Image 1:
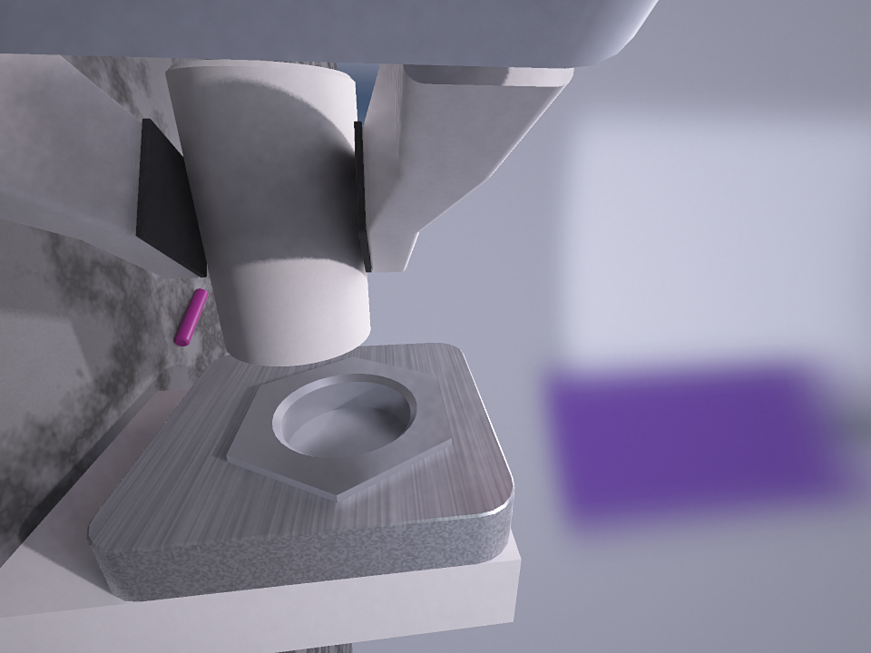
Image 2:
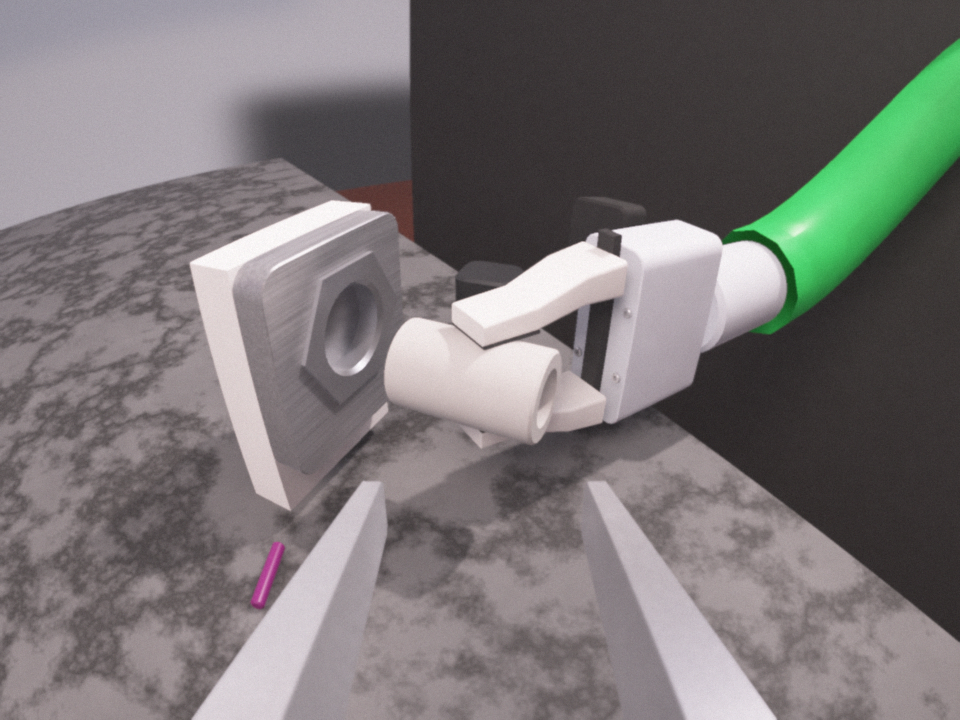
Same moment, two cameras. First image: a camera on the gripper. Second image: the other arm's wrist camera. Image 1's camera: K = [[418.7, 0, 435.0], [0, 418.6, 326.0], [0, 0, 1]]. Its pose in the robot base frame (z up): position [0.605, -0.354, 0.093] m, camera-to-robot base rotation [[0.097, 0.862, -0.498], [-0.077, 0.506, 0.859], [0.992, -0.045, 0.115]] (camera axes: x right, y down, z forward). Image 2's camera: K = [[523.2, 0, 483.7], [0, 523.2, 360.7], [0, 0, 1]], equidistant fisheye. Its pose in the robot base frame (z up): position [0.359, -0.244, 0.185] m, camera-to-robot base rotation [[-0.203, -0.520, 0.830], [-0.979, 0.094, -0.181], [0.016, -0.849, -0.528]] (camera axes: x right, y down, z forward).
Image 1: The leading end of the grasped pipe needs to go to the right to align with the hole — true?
yes
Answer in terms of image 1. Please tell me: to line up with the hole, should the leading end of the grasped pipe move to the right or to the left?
right
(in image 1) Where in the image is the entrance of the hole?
[346, 409]
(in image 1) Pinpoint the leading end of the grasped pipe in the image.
[301, 332]
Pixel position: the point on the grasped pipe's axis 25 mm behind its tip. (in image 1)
[288, 241]
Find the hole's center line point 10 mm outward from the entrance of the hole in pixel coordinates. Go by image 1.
[344, 380]
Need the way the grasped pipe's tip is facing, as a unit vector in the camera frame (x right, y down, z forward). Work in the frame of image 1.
[-0.01, 0.91, 0.40]
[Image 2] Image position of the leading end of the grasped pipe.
[409, 361]
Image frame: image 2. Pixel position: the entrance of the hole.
[355, 328]
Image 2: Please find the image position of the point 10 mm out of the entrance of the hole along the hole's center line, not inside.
[374, 333]
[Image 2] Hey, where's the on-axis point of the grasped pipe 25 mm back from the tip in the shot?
[462, 376]
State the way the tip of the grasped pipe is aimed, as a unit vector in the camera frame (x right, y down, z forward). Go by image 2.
[-0.91, -0.23, 0.34]
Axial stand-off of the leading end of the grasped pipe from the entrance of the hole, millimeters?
26.2 mm
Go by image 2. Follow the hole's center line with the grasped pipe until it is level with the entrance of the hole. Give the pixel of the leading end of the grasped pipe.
[358, 348]
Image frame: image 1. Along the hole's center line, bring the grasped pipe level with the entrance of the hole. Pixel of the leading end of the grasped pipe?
[311, 412]
